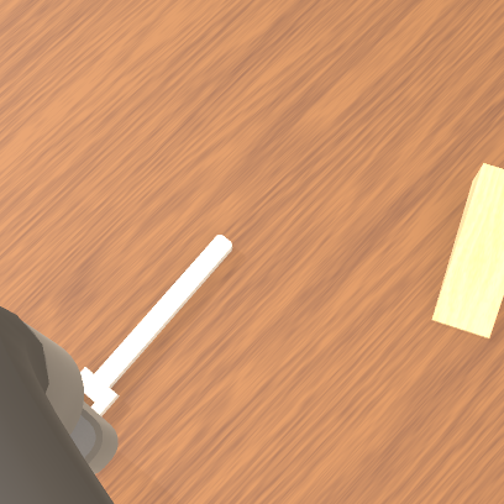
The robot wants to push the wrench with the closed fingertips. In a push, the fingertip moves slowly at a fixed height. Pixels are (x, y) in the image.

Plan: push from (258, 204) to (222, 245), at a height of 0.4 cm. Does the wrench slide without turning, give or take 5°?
Yes.
